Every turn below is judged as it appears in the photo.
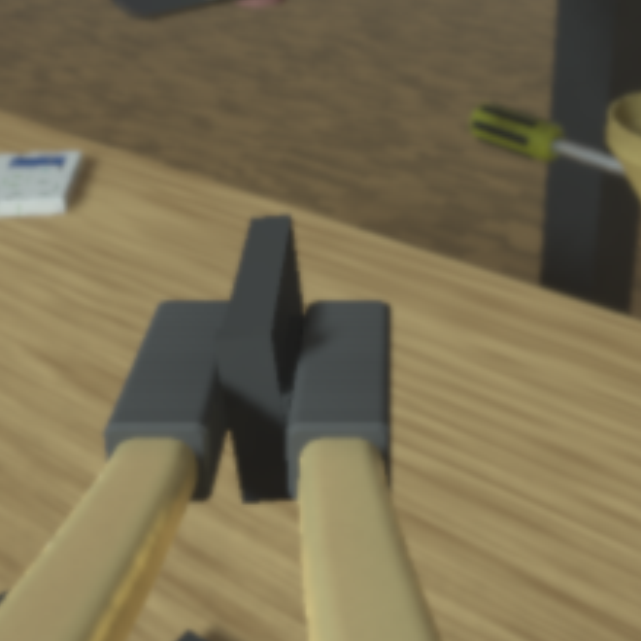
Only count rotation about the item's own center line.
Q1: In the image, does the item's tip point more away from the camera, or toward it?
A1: Away
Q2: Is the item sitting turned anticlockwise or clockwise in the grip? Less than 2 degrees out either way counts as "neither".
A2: Anticlockwise
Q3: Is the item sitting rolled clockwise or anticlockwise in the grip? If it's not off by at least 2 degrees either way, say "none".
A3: Anticlockwise
